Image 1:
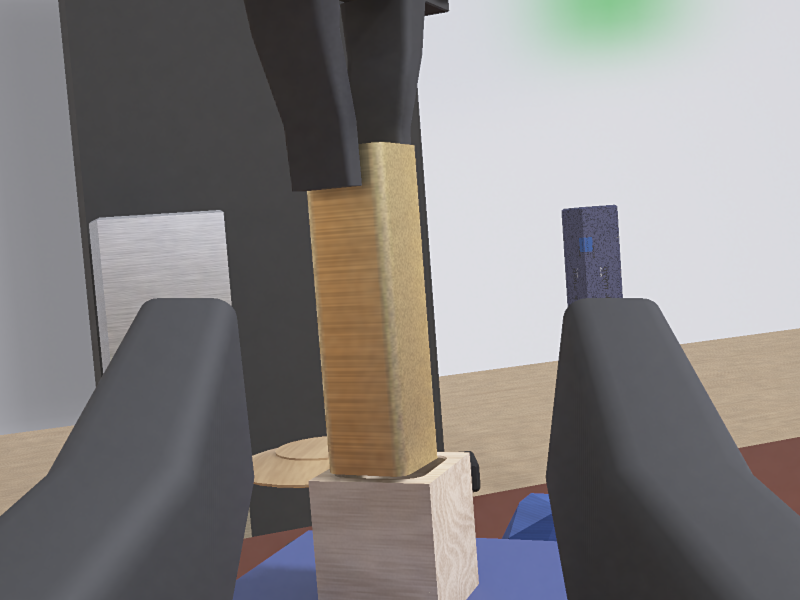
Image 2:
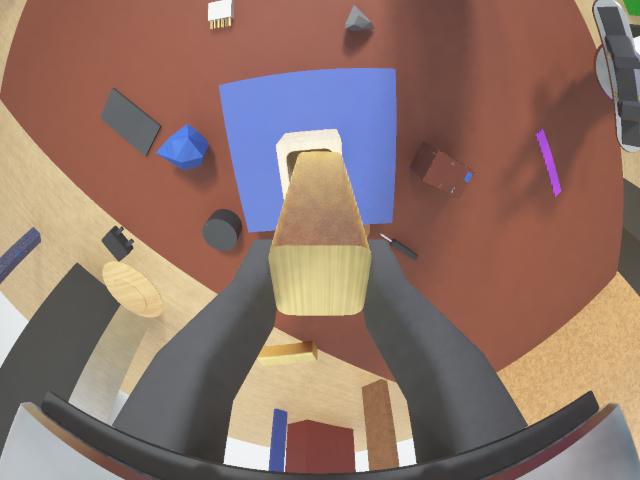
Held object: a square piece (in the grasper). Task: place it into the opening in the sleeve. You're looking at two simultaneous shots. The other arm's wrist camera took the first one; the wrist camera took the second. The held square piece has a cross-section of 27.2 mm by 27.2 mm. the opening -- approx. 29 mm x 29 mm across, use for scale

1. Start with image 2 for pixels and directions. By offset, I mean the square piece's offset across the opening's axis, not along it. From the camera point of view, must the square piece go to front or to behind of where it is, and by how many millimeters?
To behind, 0.6 mm

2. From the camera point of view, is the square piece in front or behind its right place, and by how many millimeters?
In front, 0.6 mm

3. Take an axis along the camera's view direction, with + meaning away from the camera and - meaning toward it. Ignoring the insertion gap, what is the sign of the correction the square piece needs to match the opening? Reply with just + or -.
+

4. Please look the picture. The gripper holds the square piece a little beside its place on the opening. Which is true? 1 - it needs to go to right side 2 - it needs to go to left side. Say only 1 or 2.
2

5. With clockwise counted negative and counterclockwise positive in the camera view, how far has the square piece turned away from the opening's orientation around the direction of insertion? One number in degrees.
-4°

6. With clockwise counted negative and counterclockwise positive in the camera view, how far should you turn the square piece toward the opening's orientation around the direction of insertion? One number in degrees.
+4°
